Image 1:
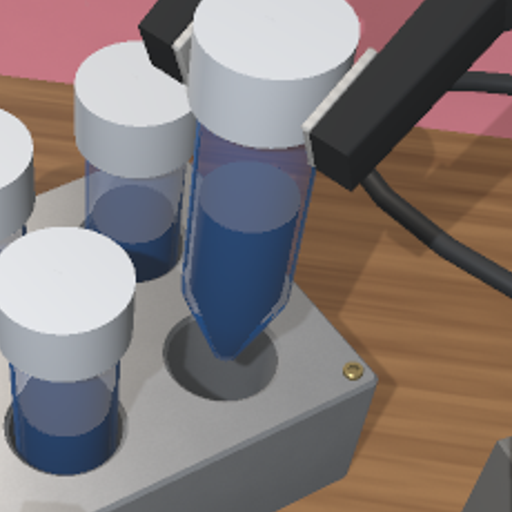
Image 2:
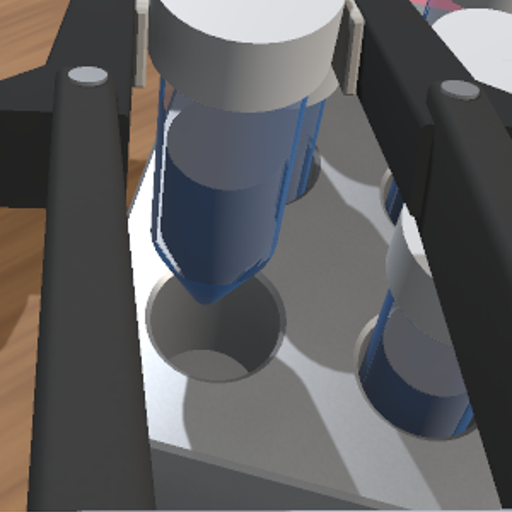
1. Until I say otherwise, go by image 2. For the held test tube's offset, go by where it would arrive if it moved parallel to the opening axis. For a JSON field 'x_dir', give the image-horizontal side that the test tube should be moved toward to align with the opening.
right

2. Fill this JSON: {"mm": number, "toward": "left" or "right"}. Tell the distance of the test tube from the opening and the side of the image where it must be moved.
{"mm": 2.9, "toward": "right"}

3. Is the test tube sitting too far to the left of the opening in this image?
Yes

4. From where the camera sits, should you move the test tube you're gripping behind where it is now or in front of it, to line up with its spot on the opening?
In front

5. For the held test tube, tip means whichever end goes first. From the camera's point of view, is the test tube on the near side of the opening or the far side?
The far side.

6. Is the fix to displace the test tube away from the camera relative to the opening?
No
